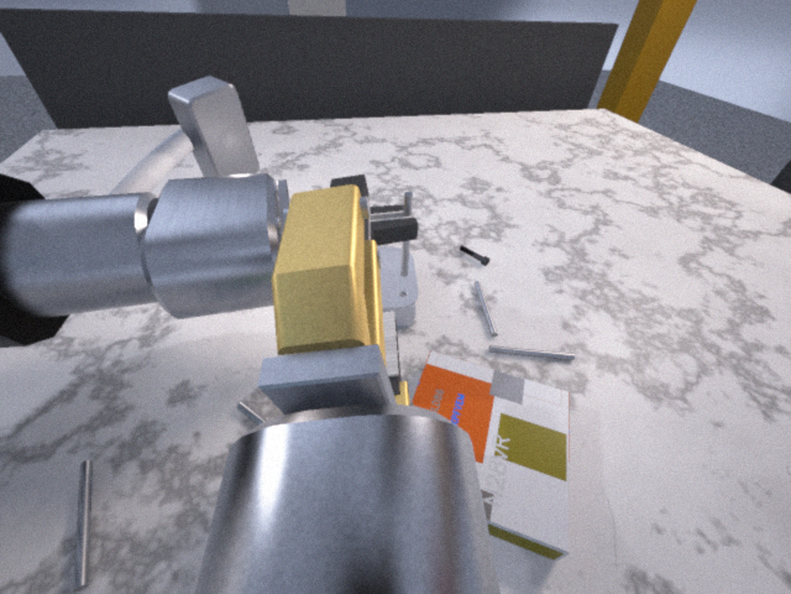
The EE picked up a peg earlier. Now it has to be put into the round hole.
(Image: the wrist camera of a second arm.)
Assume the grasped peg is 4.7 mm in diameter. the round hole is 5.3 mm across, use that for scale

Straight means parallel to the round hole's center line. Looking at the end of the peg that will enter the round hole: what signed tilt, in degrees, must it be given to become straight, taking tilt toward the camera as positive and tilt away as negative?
-2°

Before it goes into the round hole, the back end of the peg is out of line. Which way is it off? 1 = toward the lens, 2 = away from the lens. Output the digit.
2
